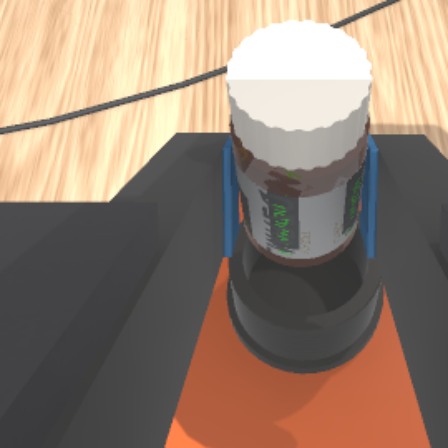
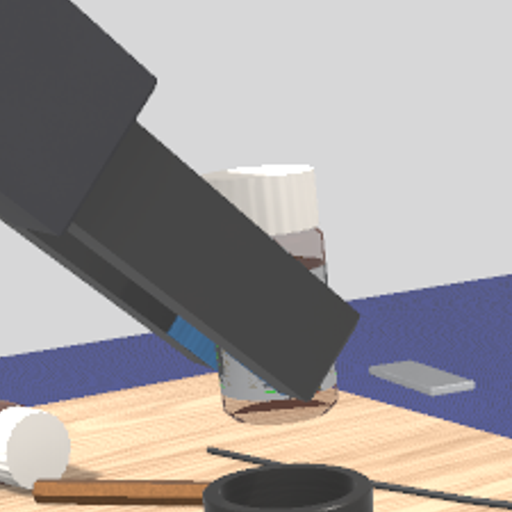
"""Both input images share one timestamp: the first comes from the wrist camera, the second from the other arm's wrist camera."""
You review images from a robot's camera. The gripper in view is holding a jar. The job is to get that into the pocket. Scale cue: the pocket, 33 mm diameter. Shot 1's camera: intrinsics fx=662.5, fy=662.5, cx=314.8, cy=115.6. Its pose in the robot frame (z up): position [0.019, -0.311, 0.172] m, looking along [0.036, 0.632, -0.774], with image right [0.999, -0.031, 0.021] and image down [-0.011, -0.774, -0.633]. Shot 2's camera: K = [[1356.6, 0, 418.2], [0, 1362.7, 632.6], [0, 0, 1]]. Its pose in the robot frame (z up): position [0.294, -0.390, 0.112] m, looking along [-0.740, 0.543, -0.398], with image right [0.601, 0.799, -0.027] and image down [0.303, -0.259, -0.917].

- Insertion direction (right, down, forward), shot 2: [0.03, 0.92, 0.40]
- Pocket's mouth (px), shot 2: (287, 486)
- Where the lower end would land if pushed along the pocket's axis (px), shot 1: (300, 253)
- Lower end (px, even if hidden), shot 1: (301, 217)
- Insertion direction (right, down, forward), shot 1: [-0.02, 0.63, 0.77]
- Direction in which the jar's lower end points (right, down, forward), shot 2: [0.07, 0.91, 0.41]
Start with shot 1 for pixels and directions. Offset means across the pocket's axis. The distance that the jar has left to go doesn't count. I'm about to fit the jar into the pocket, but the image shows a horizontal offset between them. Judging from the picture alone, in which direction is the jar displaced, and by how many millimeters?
Left, 1 mm.
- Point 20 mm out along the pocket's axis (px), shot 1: (307, 215)
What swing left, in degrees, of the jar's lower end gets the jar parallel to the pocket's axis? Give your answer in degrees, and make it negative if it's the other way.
1
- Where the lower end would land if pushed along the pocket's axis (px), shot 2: (286, 485)
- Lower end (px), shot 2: (281, 411)
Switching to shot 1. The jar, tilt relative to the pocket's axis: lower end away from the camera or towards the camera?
Away
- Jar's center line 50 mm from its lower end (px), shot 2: (257, 189)
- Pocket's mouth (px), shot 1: (306, 255)
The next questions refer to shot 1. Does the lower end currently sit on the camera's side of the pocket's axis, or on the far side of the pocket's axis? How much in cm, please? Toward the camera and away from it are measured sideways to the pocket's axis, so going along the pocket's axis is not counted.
Far side, 0.1 cm
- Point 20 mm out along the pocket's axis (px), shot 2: (282, 404)
